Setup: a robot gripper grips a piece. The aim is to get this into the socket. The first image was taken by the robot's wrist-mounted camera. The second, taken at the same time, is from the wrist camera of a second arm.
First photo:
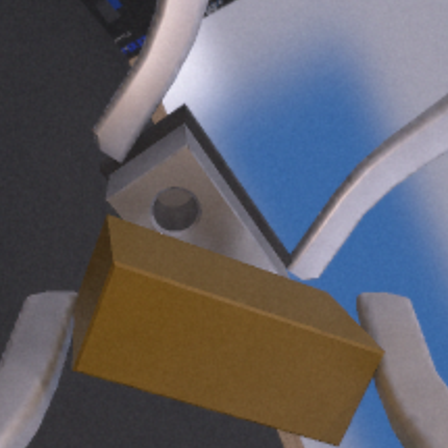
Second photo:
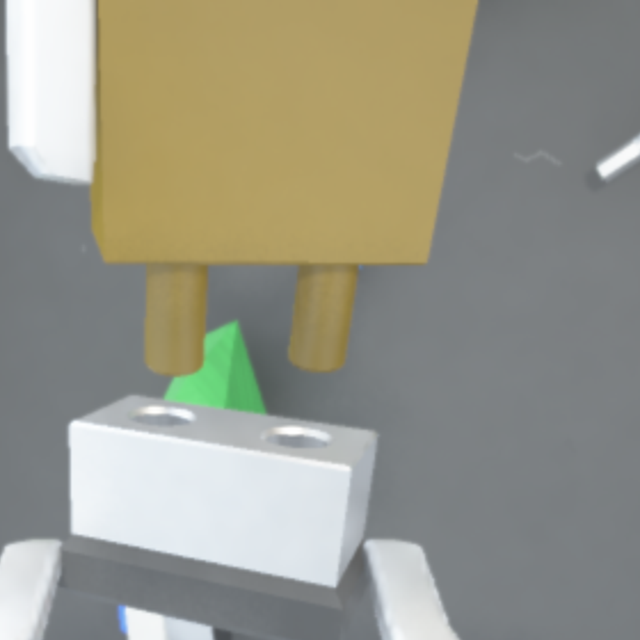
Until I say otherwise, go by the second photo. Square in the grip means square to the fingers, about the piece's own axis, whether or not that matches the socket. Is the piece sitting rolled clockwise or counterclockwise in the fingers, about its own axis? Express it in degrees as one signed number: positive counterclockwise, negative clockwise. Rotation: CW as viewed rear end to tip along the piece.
-22

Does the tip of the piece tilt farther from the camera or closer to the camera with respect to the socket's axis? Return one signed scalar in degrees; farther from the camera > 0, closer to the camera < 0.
9

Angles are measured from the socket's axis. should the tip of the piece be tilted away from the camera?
no

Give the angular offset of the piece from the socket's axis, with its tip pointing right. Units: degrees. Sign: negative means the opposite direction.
0

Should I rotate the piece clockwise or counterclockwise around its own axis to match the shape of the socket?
clockwise

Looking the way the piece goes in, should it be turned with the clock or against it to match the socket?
With it

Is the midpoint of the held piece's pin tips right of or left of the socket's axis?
right

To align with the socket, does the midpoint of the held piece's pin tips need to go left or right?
left

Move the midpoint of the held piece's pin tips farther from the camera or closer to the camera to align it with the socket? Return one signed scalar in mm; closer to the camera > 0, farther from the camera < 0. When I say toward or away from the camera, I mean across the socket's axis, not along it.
1.9

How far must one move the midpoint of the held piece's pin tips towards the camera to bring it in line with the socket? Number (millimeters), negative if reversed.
1.9

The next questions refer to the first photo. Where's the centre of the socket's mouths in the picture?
(205, 251)

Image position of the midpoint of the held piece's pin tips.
(192, 270)

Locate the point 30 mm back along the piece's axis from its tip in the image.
(223, 336)

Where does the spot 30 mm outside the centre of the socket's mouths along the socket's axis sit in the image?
(218, 333)

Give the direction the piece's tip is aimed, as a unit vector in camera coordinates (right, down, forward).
[-0.18, -0.34, 0.92]

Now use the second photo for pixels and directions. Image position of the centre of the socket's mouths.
(227, 426)

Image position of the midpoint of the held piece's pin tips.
(246, 365)

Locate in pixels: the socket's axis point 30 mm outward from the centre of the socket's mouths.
(244, 156)

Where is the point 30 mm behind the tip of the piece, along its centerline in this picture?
(268, 82)

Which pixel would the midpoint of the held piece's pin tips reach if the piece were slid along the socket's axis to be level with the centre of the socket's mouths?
(242, 423)

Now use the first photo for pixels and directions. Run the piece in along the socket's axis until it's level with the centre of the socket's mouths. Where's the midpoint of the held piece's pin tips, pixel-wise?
(190, 253)

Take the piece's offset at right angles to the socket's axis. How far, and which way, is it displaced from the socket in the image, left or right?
2.7 mm left

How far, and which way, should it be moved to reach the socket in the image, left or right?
2.7 mm right
